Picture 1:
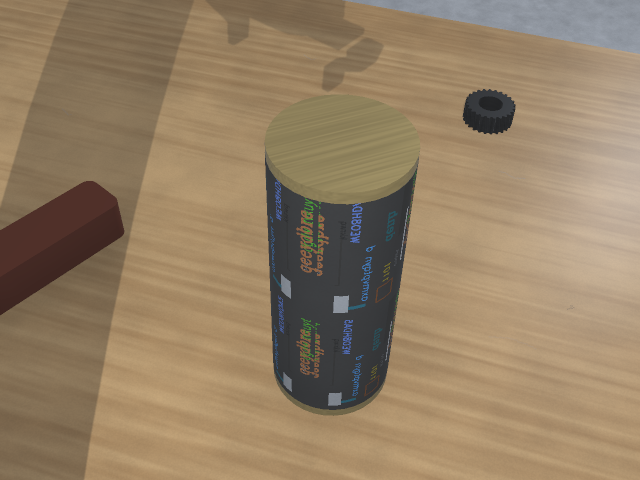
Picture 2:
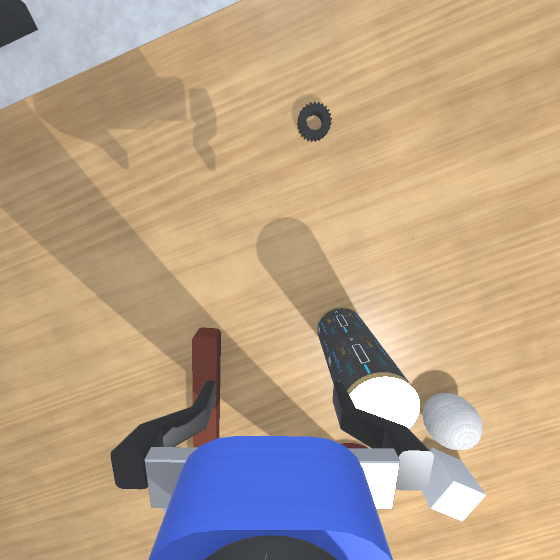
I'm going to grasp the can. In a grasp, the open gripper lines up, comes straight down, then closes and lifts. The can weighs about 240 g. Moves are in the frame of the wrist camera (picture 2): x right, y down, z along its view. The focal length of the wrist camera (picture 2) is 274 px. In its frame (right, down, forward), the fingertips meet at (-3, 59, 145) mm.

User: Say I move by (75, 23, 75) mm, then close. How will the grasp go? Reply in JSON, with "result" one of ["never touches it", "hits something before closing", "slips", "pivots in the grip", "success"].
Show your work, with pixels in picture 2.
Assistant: Open fingertips: (330, 381) and (407, 382)
Their height above the table: 103 mm
Way in: clear.
The fingers overlap it by 31 mm from their tips.
Width at the pads: 52 mm
Once gripped, the pads press on it head-on.
Weight: about 240 g
Center of mass: (355, 358), 1 mm horizontally from the middle of where it's gripped
The pads can hold that.
Answer: {"result": "success"}

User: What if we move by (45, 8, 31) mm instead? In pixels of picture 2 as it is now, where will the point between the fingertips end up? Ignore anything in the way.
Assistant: (345, 384)

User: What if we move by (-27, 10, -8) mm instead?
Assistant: (219, 418)

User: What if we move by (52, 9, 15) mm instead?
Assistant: (363, 395)
